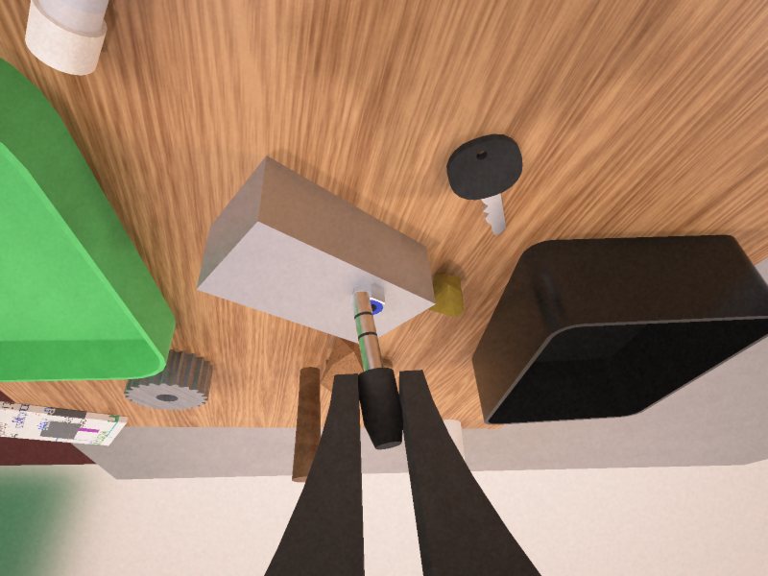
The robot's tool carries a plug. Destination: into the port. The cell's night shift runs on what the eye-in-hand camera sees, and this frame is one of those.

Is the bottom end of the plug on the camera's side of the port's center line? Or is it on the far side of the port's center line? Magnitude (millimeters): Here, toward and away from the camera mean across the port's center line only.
Camera's side, 21.6 mm

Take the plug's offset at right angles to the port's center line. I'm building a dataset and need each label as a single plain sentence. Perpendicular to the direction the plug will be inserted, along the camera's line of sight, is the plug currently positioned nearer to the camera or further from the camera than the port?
It is positioned nearer to the camera.

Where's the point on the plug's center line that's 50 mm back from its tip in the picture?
(387, 441)

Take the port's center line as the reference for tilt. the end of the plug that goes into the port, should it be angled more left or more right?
right

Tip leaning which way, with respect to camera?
Toward the camera.

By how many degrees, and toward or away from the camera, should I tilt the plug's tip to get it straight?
2.2 degrees, away from the camera.

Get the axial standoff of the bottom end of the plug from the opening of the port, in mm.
7.4 mm

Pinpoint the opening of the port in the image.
(368, 307)

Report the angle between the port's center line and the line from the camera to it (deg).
58.4°

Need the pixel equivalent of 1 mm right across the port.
2.5

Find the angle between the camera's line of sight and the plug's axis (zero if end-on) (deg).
58.8°

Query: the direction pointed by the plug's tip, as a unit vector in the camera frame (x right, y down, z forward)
[-0.19, -0.83, 0.52]

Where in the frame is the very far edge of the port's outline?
(368, 312)

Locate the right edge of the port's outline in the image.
(376, 307)

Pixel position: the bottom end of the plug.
(359, 293)
